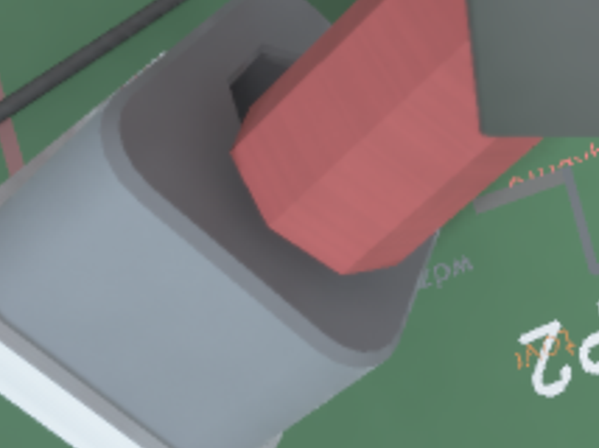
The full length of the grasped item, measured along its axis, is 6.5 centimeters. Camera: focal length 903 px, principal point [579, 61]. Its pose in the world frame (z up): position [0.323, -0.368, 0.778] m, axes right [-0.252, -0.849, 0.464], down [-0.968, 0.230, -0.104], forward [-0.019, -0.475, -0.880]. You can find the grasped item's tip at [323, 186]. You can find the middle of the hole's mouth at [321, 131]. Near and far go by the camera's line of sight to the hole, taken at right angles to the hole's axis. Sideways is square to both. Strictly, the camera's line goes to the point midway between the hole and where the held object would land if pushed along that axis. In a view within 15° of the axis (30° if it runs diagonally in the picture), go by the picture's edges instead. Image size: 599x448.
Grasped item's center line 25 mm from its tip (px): [437, 80]
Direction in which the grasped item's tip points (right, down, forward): [-0.72, 0.64, 0.27]
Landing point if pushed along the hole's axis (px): [309, 197]
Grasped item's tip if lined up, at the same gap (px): [334, 120]
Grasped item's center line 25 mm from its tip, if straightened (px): [440, 91]
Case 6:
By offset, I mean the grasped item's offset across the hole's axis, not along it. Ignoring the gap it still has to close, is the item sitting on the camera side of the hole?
Yes
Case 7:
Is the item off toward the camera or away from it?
toward
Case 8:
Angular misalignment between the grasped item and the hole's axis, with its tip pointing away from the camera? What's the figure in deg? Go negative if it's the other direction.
-4
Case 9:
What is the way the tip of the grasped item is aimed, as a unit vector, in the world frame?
[-0.44, 0.63, -0.64]
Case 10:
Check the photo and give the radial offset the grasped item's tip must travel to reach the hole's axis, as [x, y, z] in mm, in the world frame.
[9.0, -6.6, -10.7]
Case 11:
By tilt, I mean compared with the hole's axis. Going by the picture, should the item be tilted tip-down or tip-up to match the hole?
tip-up
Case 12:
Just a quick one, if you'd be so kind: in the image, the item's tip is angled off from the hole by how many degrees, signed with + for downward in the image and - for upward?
+3°
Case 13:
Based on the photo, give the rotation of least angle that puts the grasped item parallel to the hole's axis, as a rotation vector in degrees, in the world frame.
[-3, -4, -2]
